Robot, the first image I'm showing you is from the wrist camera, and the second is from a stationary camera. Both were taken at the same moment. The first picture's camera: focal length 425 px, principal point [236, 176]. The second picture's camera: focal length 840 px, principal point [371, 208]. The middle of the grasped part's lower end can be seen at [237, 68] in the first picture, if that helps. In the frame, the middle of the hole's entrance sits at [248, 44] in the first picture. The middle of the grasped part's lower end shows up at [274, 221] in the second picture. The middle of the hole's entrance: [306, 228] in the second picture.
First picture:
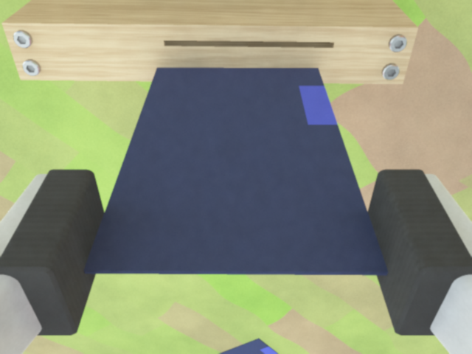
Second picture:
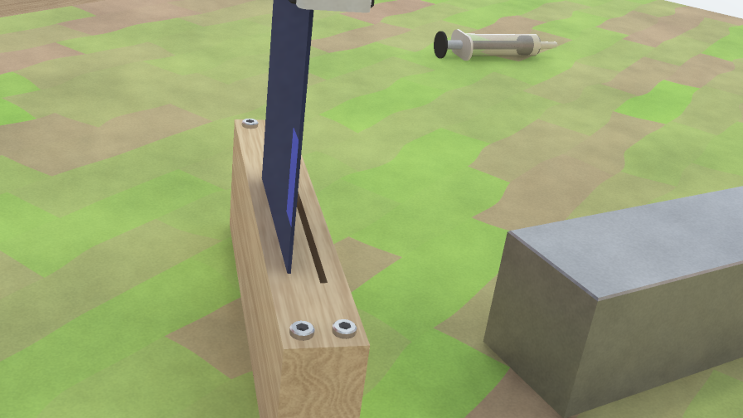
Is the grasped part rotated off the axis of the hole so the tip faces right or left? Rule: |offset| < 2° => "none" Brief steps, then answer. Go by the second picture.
Tip at [274, 221]
50 mm back along its center line: [287, 46]
If it were straight, that would be at [287, 46]
The difference has a component of 0.0 px left
At about 4.04 px/mm, that's 0.0 / 4.04 = 0.0 mm
Its tail end leans asin(0.0 / 50) = 0° that way
Answer: none
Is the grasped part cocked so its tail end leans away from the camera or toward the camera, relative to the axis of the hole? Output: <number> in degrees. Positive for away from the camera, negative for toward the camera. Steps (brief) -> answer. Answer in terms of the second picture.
If it were straight, the grasped part would be seen about 61° from end-on
It's seen about 61° from end-on
Its tail end leans 61 - 61 = 0°
Answer: 0
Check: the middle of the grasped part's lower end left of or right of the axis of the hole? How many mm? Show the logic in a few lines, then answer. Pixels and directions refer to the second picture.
Tip at [274, 221], hole at [306, 228]
Gap along the axis ≈ 0.2 mm
Pushed straight in, it lands at [274, 222]
Its miss has a component of 32.5 px left
Scale that way ≈ 3.64 px/mm
Offset = 32.5 / 3.64 = 8.9 mm
Answer: left, 8.9 mm
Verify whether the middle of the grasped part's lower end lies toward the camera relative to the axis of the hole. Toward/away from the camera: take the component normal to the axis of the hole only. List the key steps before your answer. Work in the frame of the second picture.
The second picture: tip at [274, 221], hole at [306, 228]
The first picture: tip at [237, 68], hole at [248, 44]
Let g be the gap along the axis, d the offset away from the second picture's camera, and s the offset to the right in the second picture
s ≈ -8.9 mm
In the second picture it looks 1.0 mm out along the axis: 0.87 g + 0.48 d + 0.01 s = 1.0
In the first picture it looks -4.2 mm across the axis (right is positive): -0.97 d + 0.25 s = -4.2
Solving: g = 0.1 mm, d = 2.0 mm
Answer: no
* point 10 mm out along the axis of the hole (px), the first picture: [249, 56]
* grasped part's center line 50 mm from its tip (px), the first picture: [236, 155]
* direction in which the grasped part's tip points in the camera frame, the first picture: [0.01, -0.62, 0.78]
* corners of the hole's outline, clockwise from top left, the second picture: [289, 184], [296, 184], [327, 281], [319, 282]
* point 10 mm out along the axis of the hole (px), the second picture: [309, 196]
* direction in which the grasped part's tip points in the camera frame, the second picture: [-0.12, 0.88, 0.46]
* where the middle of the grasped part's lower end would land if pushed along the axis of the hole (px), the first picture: [237, 68]
